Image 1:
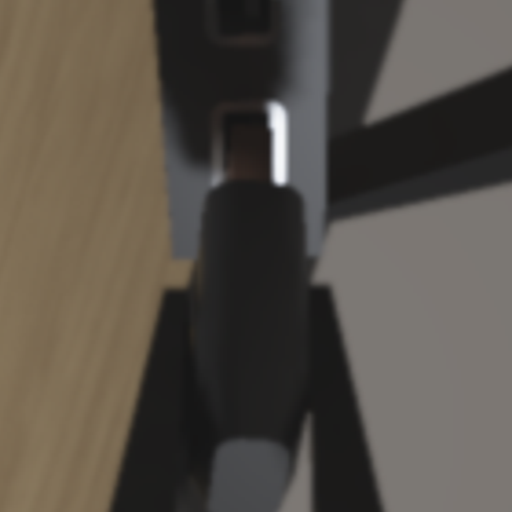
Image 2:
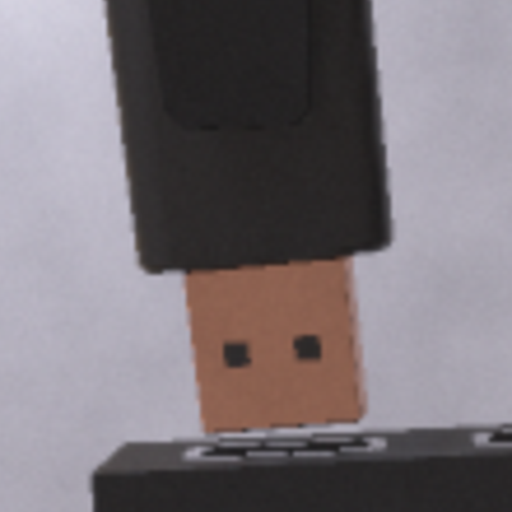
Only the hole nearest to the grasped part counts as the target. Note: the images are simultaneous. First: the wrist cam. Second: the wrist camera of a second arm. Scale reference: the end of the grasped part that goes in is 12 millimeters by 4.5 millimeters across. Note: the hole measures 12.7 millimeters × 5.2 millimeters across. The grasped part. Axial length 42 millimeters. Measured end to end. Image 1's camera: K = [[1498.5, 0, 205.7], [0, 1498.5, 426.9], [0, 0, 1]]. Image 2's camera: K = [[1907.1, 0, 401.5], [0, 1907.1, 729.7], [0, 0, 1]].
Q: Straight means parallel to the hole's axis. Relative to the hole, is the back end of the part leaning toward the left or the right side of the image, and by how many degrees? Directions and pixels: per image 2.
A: Toward the left side, 3 degrees

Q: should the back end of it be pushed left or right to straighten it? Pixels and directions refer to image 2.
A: right

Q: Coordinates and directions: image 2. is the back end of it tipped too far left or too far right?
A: left
